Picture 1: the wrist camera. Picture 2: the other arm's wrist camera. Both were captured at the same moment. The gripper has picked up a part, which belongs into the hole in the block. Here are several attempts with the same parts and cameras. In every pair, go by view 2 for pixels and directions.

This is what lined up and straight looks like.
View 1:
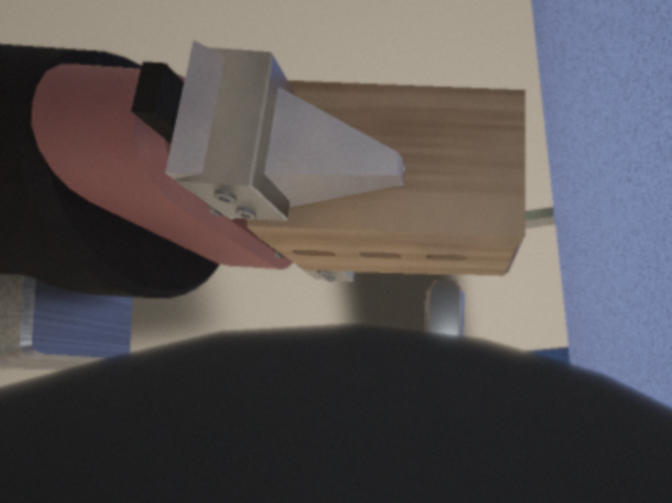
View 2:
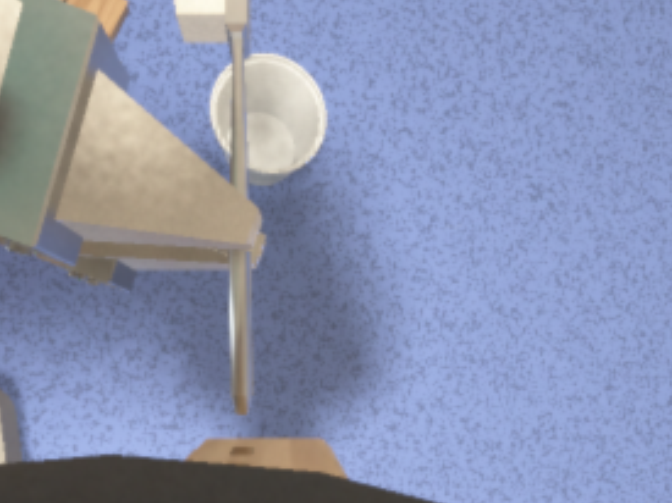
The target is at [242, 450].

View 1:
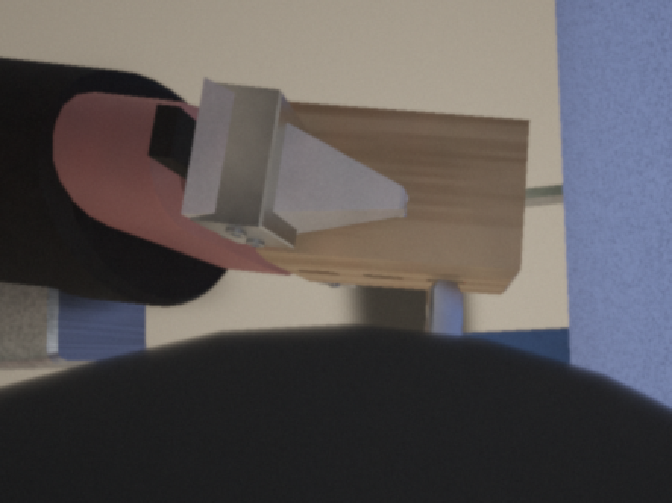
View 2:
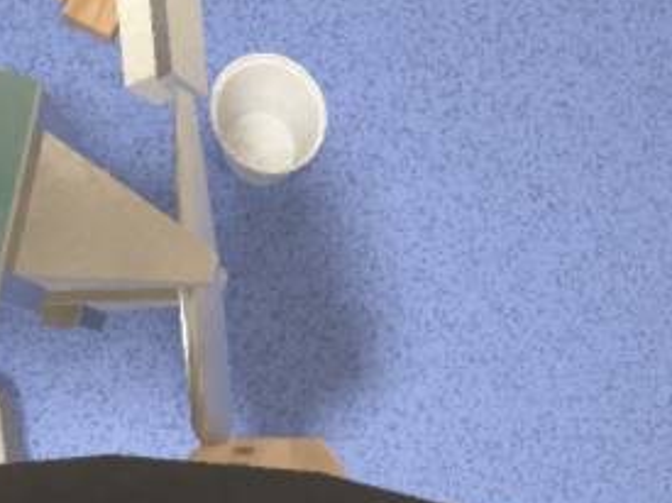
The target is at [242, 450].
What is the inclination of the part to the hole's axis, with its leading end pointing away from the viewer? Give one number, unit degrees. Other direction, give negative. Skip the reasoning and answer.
-3

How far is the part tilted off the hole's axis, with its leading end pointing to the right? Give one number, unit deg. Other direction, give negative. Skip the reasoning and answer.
4

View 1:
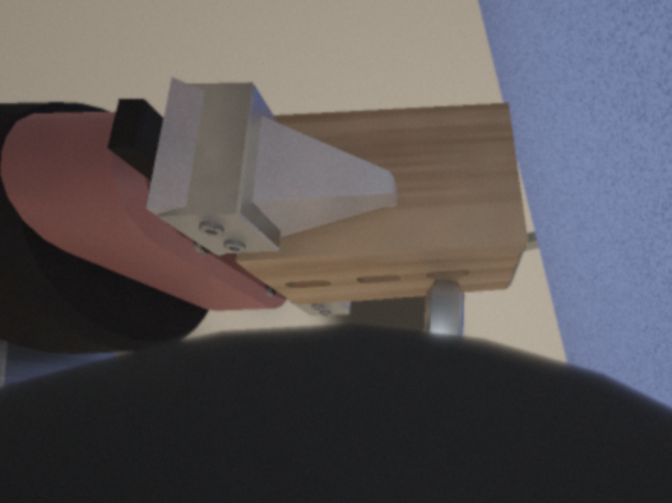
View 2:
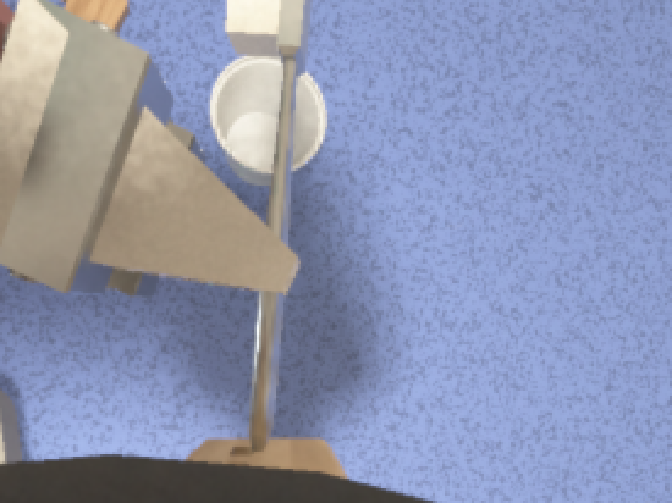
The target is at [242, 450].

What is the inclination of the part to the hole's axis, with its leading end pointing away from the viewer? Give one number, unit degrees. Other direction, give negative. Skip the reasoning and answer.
7

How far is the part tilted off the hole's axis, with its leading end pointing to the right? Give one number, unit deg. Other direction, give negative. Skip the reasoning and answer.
-5

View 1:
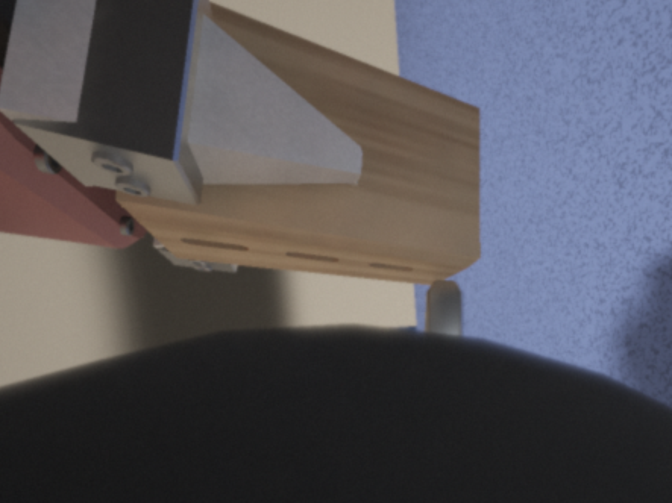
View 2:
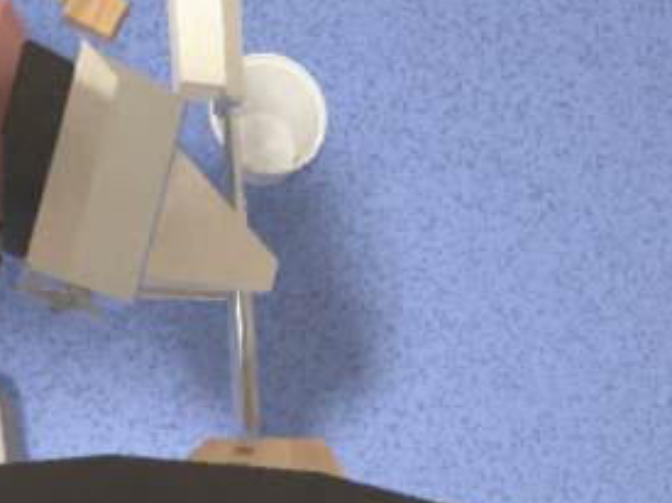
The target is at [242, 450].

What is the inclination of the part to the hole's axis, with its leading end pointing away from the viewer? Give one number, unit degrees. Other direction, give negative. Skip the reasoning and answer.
3

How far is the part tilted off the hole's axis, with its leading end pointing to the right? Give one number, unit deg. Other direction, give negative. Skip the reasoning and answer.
2

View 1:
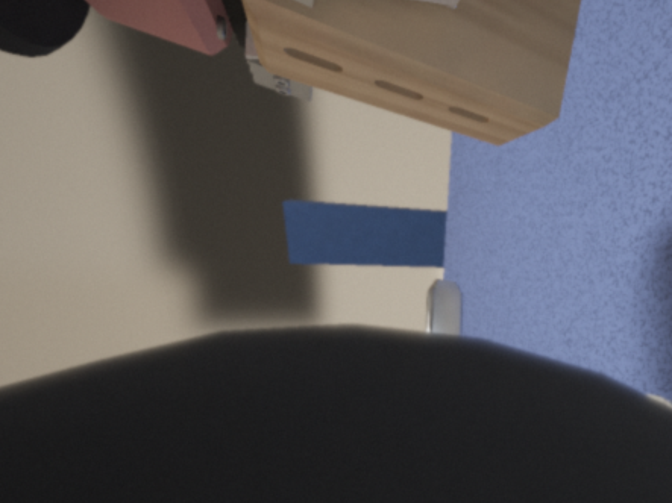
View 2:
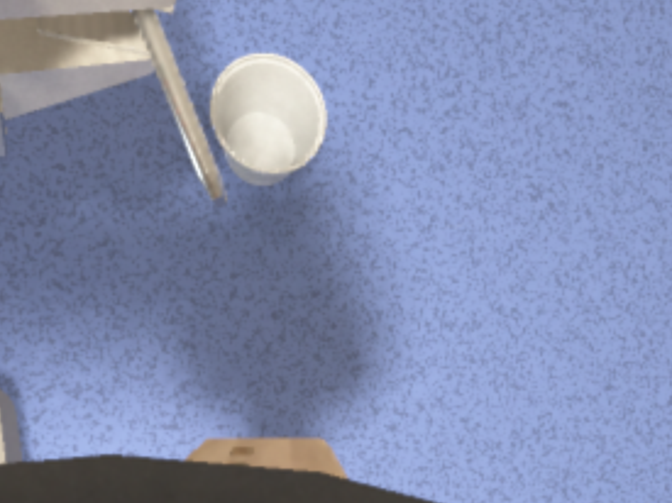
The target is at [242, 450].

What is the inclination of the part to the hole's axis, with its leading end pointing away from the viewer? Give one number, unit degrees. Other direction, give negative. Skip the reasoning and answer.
0

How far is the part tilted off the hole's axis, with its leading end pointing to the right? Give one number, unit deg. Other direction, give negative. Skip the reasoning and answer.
22

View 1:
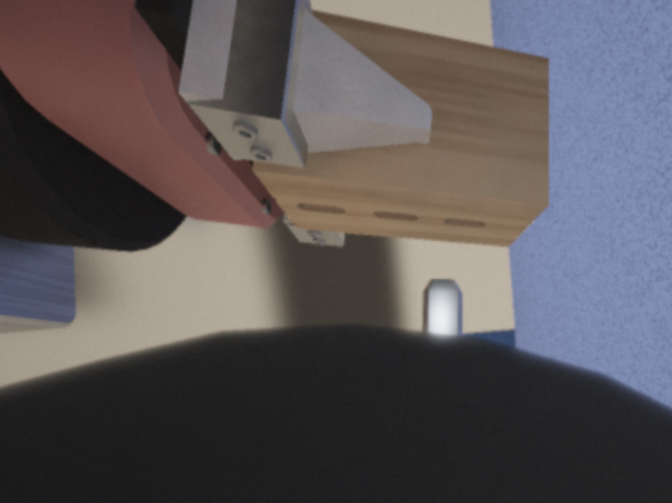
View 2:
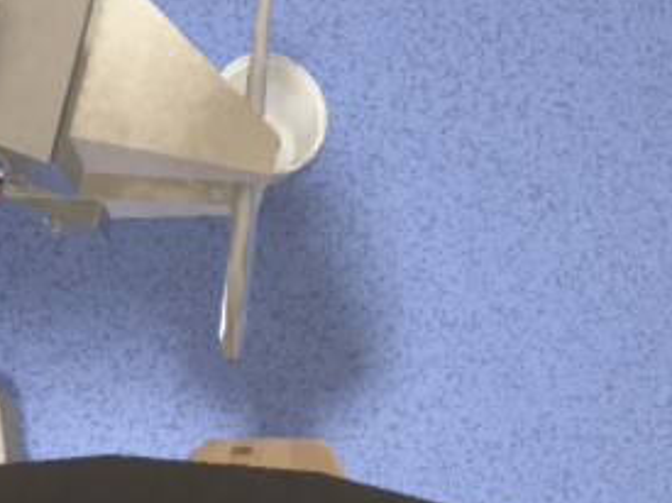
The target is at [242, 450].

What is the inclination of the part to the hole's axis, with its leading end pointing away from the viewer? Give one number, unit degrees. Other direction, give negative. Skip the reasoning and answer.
-1

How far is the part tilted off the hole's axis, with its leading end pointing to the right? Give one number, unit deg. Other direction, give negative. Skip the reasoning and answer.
-6
